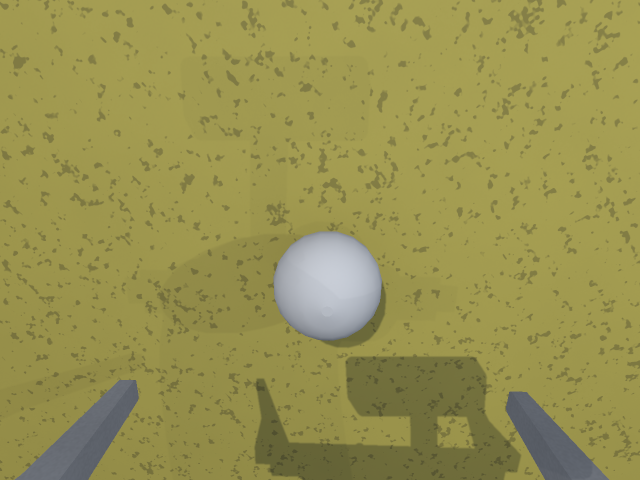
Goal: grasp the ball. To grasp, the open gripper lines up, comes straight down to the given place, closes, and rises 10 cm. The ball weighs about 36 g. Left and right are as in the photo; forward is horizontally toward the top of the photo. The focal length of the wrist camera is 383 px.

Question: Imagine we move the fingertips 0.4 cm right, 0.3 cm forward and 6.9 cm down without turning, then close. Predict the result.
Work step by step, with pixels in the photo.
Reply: Open fingertips: (215, 280) and (451, 286)
Their height above the table: 2.3 cm
Way in: clear.
The fingers overlap it by 2.6 cm from their tips.
Width at the pads: 4.8 cm
Once gripped, the pads press on it head-on.
Weight: about 36 g
Center of mass: (327, 284), 0.1 cm horizontally from the middle of where it's gripped
The pads can hold that.
Answer: It's held firmly, and lifts cleanly.

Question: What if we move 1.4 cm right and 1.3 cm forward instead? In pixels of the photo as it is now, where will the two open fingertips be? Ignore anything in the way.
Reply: (180, 351) and (566, 362)

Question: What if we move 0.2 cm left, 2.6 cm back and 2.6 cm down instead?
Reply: (174, 396) and (460, 405)
